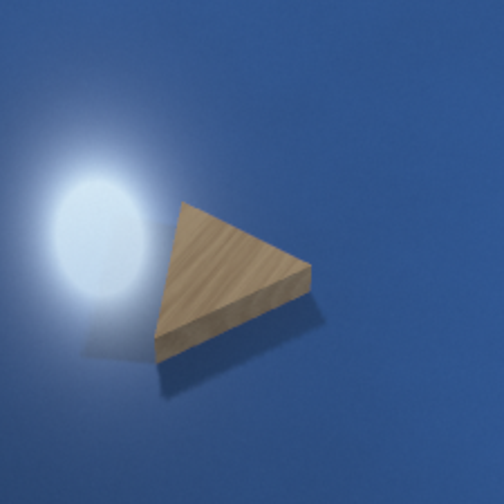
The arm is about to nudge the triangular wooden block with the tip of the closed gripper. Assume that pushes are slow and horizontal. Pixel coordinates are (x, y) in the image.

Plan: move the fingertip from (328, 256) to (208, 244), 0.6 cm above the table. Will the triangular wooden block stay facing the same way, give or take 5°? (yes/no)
no
